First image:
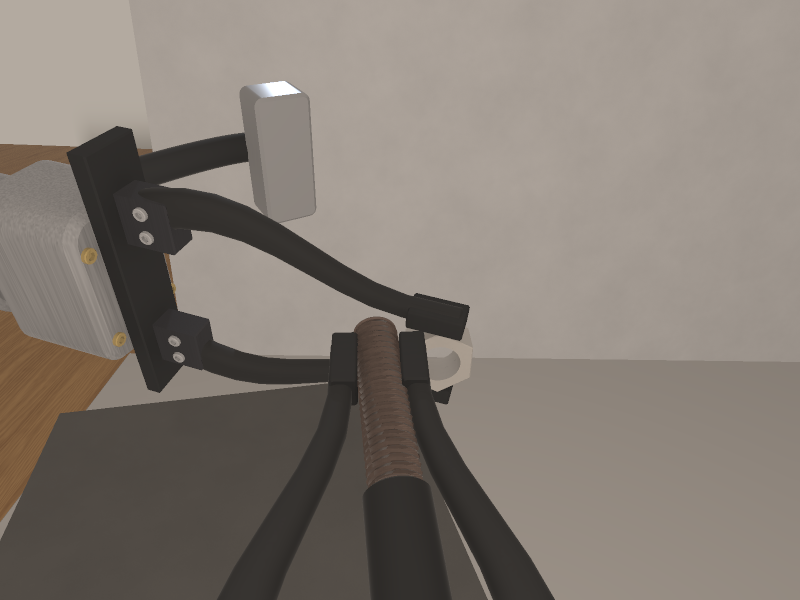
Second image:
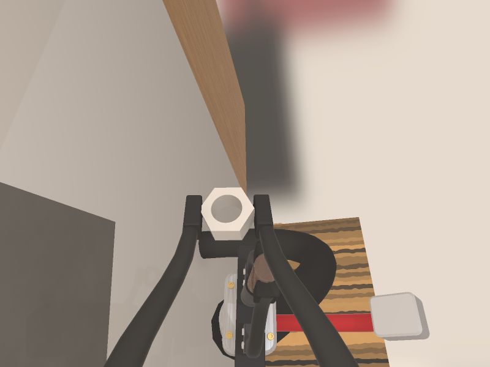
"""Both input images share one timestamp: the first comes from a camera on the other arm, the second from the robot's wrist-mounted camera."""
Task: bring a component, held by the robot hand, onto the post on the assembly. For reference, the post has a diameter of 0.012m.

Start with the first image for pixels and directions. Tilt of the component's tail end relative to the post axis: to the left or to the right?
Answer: right
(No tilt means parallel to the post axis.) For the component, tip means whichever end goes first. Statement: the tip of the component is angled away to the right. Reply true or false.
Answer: false
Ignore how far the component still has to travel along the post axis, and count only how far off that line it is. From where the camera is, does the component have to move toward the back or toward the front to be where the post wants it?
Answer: front
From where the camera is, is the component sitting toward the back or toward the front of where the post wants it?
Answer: back
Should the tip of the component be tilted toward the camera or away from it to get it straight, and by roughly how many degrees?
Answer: Away from the camera, 9°
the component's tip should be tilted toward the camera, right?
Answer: no
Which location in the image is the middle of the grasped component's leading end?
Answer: [439, 364]
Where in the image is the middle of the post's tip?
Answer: [374, 331]
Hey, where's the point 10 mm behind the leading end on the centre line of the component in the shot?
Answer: [436, 343]
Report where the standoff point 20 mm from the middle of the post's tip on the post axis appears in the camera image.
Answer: [368, 285]
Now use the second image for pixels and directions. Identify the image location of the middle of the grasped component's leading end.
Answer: [229, 219]
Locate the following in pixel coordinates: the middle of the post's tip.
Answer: [268, 266]
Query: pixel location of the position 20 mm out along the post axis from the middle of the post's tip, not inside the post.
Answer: [275, 255]
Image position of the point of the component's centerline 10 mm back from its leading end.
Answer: [226, 208]
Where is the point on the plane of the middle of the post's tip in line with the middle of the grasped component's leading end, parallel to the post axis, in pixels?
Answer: [229, 220]
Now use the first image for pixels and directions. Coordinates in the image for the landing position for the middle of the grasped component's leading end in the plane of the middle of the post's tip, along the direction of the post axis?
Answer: [440, 368]
